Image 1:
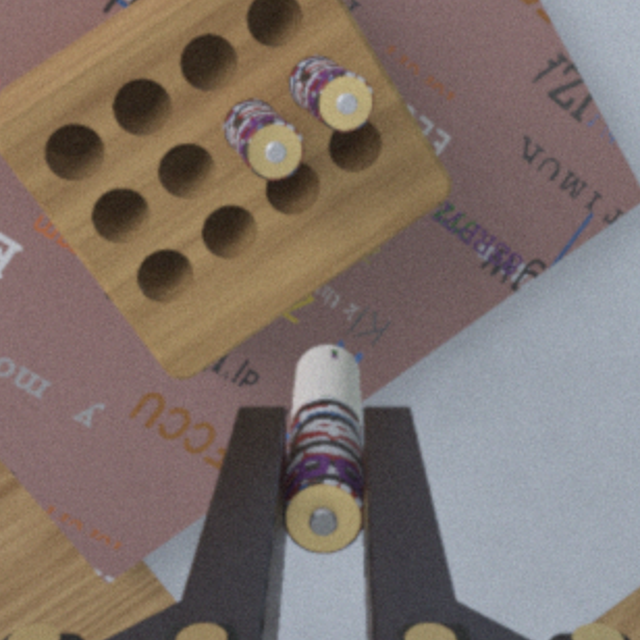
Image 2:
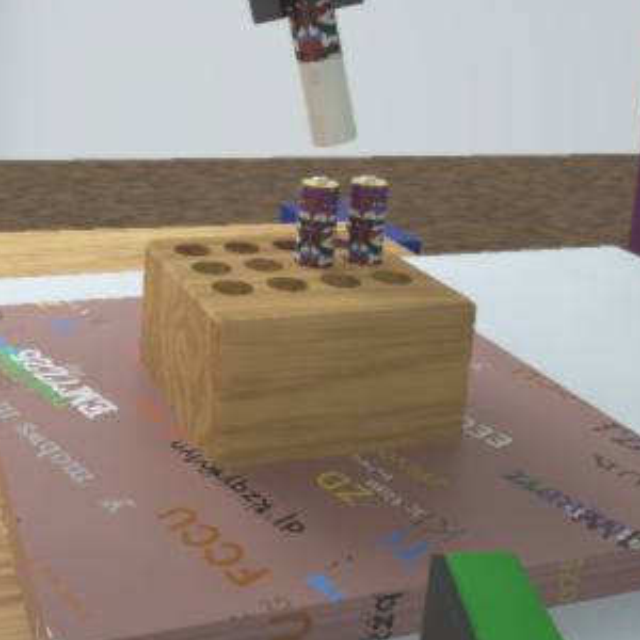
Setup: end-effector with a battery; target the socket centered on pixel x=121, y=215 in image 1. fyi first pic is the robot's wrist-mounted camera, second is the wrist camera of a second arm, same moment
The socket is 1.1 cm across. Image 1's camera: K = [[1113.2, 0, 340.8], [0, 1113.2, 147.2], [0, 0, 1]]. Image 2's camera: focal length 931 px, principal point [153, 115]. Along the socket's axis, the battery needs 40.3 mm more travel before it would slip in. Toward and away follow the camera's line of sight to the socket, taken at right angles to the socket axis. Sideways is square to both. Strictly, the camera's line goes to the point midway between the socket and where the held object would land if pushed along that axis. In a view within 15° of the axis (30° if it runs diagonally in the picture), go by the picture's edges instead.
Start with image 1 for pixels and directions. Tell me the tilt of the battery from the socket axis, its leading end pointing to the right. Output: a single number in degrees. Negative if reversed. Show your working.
Leading end at [327, 373]
30 mm back along its center line: [325, 464]
If it were straight, that would be at [379, 459]
The difference has a component of 51.7 px to the left
At about 7.2 px/mm, that's 51.7 / 7.2 = 7.2 mm
Its back end leans asin(7.2 / 30) = 14° that way, so its leading end points to the right
=> 14
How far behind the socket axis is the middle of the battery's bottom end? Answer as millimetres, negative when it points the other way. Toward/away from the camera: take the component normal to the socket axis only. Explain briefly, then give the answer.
Image 1: leading end at [327, 373], socket at [121, 215]
Image 2: leading end at [335, 142], socket at [211, 267]
Let g be the gap along the axis, d the offset away from image 1's camera, and s the offset to the right in image 1
s ≈ 21.3 mm
In image 1 it looks 33.9 mm out along the axis: 0.27 g + 0.95 d - 0.17 s = 33.9
In image 2 it looks 30.6 mm out along the axis: 0.95 g - 0.32 d + 0.06 s = 30.6
Solving: g = 40.3 mm, d = 28.0 mm
=> 28.0
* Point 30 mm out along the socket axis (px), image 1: [133, 264]
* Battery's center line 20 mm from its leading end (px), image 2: [319, 57]
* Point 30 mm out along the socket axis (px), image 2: [218, 157]
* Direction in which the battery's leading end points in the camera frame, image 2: [0.20, 0.97, 0.11]
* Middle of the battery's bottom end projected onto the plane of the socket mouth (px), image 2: [321, 307]
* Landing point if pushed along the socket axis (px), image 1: [278, 293]
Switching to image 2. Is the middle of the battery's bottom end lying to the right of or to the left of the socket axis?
Right
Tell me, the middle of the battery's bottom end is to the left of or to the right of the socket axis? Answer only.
Right
